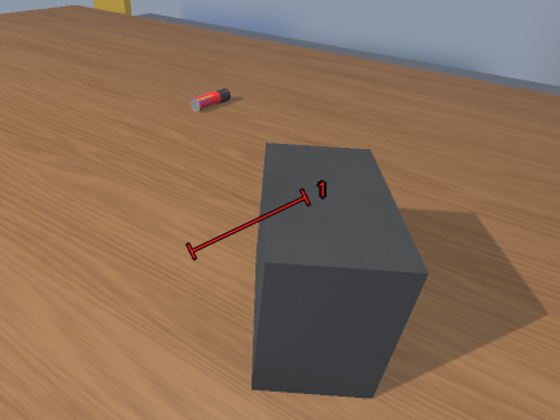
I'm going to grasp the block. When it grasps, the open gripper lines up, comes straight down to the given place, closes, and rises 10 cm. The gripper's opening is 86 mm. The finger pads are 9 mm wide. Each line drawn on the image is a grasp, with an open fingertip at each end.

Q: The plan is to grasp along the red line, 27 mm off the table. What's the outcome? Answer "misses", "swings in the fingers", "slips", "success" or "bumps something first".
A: slips
